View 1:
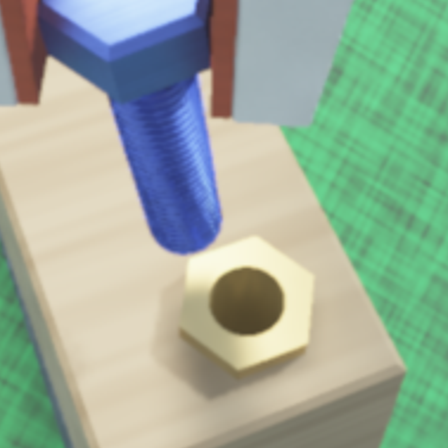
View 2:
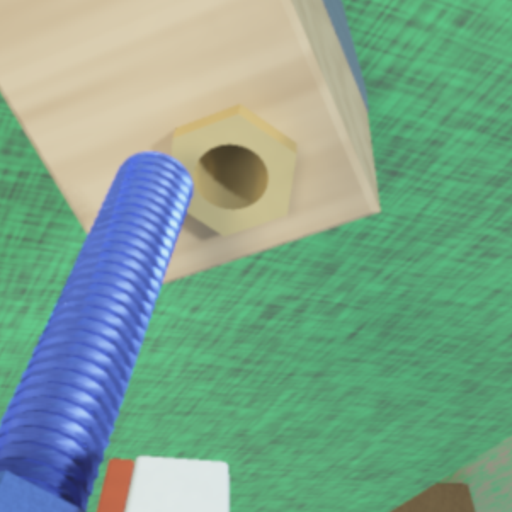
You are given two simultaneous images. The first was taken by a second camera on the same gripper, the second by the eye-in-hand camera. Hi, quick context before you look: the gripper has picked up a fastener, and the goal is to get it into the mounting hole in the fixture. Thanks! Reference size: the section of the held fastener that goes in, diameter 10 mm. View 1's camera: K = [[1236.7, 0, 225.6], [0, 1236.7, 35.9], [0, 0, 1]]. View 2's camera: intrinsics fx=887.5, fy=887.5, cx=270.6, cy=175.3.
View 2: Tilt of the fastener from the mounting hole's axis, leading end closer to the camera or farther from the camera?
closer
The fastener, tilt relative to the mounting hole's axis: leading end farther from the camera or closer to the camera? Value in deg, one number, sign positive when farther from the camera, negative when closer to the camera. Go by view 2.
-8.4
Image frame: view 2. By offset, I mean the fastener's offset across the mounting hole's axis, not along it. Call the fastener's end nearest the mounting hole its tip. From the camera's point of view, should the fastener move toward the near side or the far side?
Toward the far side.
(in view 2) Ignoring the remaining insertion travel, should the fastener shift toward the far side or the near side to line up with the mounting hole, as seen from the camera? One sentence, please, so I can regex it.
It should shift toward the far side.
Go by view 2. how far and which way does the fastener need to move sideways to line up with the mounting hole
9.5 mm right
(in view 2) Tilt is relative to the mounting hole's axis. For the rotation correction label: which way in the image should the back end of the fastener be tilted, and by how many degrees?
Right, 3.5°
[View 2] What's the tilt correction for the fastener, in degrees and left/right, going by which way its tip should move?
3.5° left
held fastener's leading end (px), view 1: x=185, y=221
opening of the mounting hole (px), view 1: x=247, y=300
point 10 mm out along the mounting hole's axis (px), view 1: x=250, y=265
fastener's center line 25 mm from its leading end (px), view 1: x=164, y=135
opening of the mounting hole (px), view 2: x=231, y=177
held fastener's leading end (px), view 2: x=156, y=181
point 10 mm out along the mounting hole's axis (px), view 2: x=225, y=214
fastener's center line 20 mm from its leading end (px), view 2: x=112, y=290
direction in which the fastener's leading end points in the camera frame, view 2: [0.13, -0.58, 0.80]
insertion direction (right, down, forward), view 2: [0.04, -0.48, 0.88]
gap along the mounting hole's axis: 11.3 mm
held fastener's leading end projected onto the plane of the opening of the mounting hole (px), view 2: x=168, y=141
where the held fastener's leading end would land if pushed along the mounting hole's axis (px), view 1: x=185, y=262
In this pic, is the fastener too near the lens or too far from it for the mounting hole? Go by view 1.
Too far
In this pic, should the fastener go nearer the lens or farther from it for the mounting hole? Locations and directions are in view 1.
Nearer
